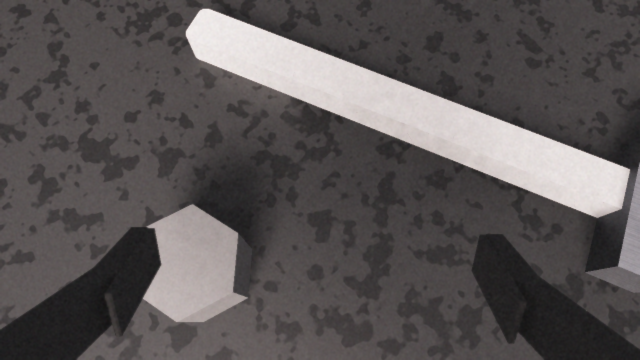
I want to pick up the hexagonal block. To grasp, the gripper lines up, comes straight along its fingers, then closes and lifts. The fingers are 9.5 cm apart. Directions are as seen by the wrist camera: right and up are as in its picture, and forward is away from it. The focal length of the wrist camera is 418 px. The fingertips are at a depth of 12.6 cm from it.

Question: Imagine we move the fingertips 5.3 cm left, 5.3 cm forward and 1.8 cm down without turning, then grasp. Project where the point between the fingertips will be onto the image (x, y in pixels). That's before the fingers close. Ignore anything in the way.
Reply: (193, 271)

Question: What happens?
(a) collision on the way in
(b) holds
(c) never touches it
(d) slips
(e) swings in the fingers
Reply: b
